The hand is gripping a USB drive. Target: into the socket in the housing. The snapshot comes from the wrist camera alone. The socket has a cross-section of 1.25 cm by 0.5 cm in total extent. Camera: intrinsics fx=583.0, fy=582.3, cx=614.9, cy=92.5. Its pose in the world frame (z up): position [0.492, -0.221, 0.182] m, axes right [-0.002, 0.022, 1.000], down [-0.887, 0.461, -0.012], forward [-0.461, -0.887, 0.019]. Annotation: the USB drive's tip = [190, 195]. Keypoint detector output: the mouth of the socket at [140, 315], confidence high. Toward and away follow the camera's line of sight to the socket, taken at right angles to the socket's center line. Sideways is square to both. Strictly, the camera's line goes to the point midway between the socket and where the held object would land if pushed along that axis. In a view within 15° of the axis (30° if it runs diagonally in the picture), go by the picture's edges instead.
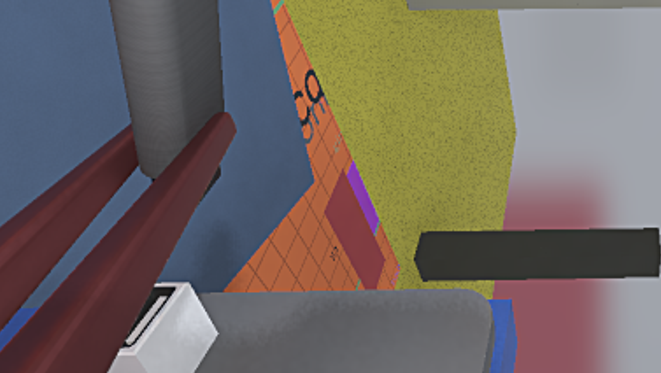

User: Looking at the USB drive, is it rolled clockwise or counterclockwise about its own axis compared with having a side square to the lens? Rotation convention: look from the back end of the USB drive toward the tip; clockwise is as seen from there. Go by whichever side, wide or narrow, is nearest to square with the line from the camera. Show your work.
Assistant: Across its tip, its midline runs from [177, 192] to [204, 198]
Square to the camera, that would run from [175, 197] to [205, 193]
So it's rolled about 32° clockwise
So: clockwise

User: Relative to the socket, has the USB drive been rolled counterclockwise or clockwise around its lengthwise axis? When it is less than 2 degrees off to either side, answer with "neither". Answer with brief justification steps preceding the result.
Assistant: Across its tip, its midline runs from [177, 192] to [204, 198]
Matched to the socket, that would run from [177, 192] to [204, 198]
So it's rolled about 0°
So: neither

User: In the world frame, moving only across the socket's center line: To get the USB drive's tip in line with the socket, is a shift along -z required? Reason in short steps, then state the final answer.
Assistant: Move right ≈ -14.9 mm, along [0.06, -0.72, 0.69]
Move to the far side ≈ 1.0 mm, along [0.05, -0.69, -0.73]
z: -14.9 × 0.69 + 1.0 × -0.73 = -11.0 mm
So: yes

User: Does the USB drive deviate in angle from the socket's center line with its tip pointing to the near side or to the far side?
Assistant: far side

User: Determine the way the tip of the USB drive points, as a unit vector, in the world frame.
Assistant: [-0.93, -0.15, -0.33]

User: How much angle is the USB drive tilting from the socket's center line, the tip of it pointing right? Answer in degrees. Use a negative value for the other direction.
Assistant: -10

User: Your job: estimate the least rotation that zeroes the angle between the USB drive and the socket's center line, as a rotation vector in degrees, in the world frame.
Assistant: [-2, 19, -4]

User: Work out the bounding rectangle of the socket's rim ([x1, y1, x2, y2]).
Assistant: [102, 288, 174, 346]

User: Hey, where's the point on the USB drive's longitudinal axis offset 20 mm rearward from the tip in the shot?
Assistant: [181, 114]

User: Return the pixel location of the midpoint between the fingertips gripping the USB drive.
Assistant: [192, 120]

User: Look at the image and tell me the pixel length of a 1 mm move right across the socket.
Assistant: 7.2

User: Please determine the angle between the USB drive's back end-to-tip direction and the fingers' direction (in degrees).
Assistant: 91

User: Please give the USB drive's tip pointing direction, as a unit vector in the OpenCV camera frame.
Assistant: [-0.33, 0.76, 0.56]

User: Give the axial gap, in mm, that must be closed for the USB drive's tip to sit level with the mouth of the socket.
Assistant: 20.2 mm

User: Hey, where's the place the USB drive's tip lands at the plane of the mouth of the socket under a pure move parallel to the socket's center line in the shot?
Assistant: [229, 271]
